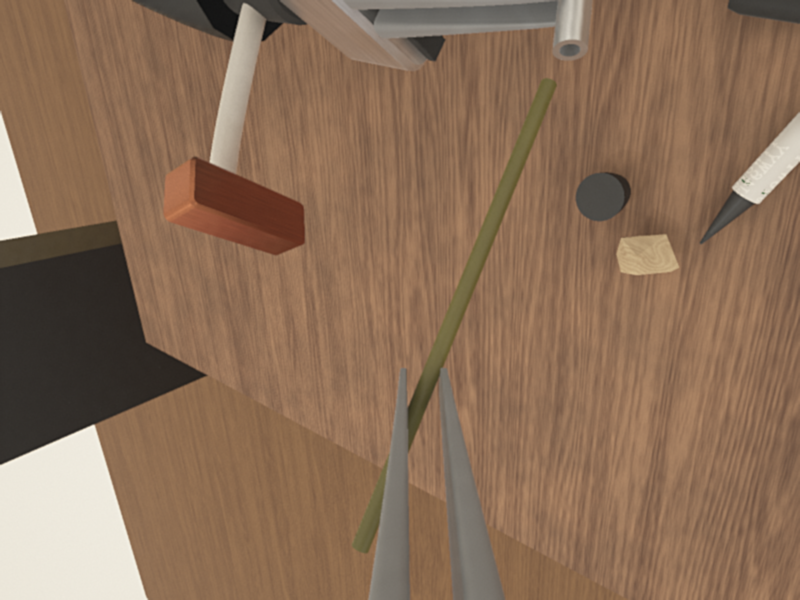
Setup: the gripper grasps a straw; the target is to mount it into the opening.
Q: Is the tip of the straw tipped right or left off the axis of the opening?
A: Right
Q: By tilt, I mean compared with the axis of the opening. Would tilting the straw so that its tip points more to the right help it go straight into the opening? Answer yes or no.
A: no
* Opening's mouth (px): (569, 50)
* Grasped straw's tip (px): (548, 83)
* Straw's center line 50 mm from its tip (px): (492, 222)
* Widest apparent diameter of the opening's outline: 21 px
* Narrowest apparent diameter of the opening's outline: 13 px
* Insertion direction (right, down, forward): [0.14, -0.98, 0.12]
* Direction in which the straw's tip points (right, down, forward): [0.39, -0.92, 0.11]
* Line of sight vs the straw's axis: 57°
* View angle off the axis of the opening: 56°
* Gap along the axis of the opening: 12 mm
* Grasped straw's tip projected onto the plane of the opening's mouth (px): (552, 48)
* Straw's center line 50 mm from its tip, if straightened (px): (532, 232)
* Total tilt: 15°
